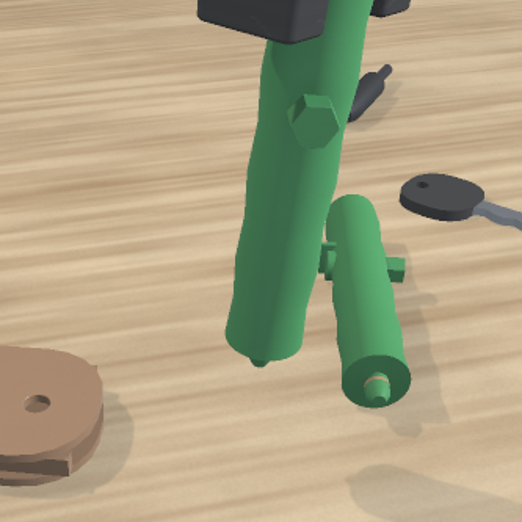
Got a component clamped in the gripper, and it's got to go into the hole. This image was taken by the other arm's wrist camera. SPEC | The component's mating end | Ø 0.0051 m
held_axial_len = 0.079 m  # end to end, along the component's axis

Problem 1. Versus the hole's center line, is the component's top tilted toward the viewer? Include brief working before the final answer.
Tip at (258, 362)
50 mm back along its center line: (304, 105)
If it were straight, that would be at (280, 98)
The difference has a component of 7.1 px toward the viewer
At about 2.72 px/mm, that's 7.1 / 2.72 = 2.6 mm
Its top leans asin(2.6 / 50) = 3° that way, so its tip points away from the viewer
Answer: Yes
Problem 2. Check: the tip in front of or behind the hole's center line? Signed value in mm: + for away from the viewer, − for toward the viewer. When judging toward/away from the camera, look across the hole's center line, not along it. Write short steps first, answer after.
Tip at (258, 362), hole at (36, 403)
Gap along the axis ≈ 13.8 mm
Pushed straight in, it lands at (254, 418)
Its miss has a component of 20.7 px toward the viewer
Scale that way ≈ 3.24 px/mm
Offset = 20.7 / 3.24 = 6.4 mm
Answer: -6.4
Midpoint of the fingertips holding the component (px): (306, 14)
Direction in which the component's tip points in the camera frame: [-0.05, 0.73, 0.68]
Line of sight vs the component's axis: 51°
